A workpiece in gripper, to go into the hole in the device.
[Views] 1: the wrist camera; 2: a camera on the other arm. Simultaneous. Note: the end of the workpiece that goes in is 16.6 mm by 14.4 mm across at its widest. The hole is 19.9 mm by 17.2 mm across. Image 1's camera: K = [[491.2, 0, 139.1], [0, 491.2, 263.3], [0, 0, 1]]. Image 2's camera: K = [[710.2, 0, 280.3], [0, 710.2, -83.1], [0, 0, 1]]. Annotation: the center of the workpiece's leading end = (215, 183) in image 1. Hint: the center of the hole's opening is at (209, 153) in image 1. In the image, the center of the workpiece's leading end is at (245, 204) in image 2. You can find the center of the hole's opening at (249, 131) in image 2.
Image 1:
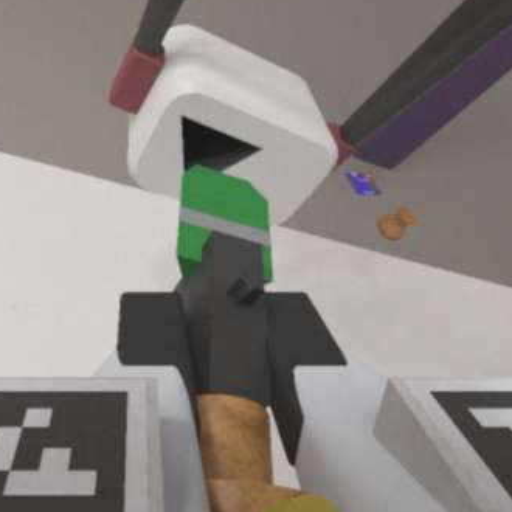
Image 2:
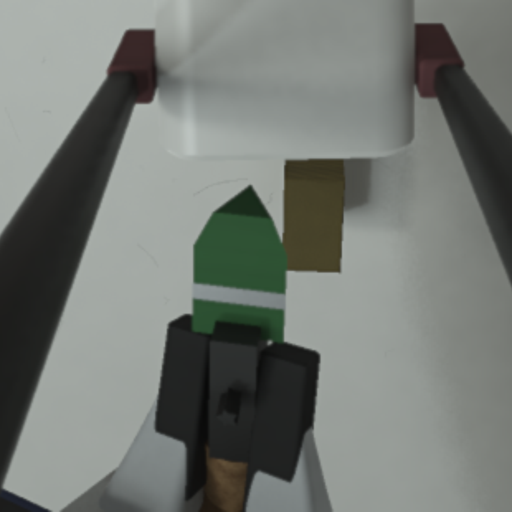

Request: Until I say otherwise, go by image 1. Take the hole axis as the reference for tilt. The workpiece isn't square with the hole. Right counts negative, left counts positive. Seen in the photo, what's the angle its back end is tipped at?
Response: 7.4°
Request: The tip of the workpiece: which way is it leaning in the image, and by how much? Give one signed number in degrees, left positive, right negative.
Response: -7.4°
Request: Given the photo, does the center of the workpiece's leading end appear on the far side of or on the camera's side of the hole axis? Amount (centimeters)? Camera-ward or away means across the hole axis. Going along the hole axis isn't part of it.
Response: Camera's side, 0.19 cm
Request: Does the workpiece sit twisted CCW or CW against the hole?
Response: It sits twisted 6.8° CCW.
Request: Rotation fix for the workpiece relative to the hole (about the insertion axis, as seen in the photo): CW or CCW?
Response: CW
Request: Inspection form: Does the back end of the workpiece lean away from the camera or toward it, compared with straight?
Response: The back end leans 4.3° away from the camera.
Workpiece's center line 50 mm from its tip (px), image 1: (209, 444)
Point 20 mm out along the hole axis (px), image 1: (219, 215)
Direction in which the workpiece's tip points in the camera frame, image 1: [0.11, -0.79, 0.60]
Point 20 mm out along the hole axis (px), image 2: (252, 237)
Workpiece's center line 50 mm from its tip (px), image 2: (239, 426)
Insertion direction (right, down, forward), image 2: [-0.02, -0.99, -0.11]
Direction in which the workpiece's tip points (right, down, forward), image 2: [0.04, -0.97, -0.25]
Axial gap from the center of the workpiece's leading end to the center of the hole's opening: 1.29 cm
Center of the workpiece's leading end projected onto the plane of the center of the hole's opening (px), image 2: (243, 135)
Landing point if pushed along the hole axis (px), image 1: (208, 146)
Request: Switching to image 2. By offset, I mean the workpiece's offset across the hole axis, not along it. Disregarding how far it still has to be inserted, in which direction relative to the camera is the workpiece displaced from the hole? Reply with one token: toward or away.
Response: toward
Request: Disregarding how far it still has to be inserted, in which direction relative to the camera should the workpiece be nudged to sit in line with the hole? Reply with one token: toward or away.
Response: away
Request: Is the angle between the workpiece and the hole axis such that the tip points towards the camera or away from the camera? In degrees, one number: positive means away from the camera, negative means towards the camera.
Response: -8.1
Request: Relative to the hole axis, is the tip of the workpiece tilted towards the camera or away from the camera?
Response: Towards
